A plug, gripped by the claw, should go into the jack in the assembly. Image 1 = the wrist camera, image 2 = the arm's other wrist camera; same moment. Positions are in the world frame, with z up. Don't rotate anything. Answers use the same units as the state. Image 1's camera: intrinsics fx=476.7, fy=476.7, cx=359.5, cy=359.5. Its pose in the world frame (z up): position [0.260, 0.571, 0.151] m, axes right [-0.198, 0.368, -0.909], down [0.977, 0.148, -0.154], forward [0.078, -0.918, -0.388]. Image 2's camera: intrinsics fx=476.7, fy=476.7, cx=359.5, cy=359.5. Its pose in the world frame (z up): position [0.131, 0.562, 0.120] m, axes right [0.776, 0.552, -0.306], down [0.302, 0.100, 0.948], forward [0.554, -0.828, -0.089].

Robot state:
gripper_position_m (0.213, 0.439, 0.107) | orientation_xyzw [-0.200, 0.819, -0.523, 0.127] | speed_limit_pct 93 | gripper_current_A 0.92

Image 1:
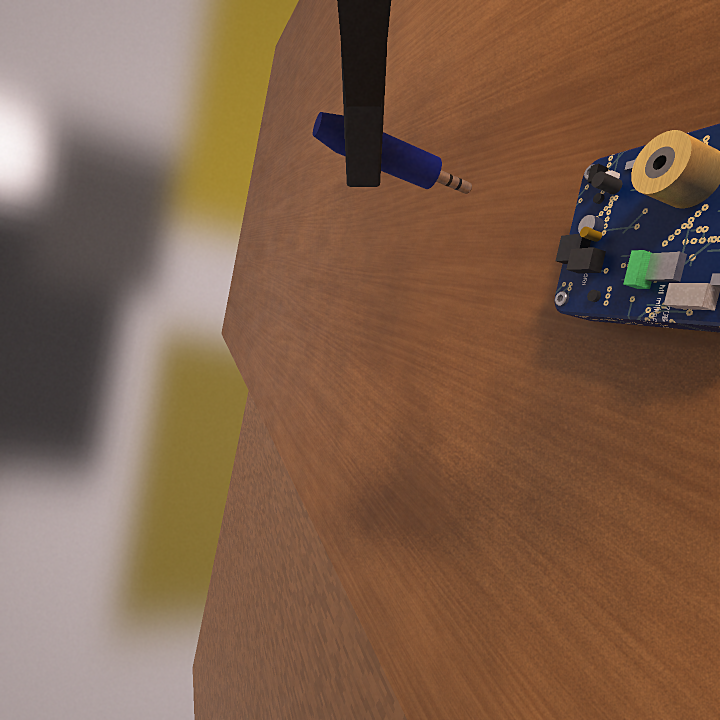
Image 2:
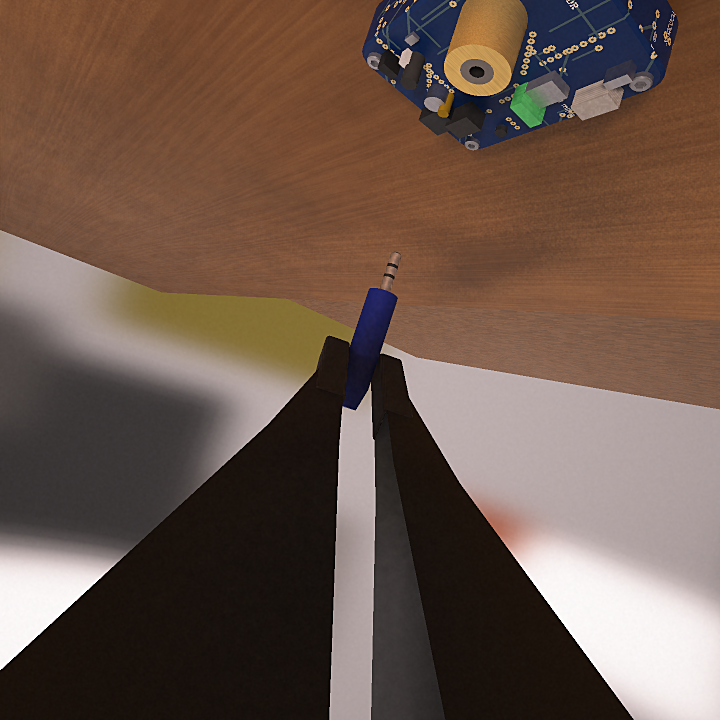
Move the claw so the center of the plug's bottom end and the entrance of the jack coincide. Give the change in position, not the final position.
(-0.014, 0.030, -0.041)
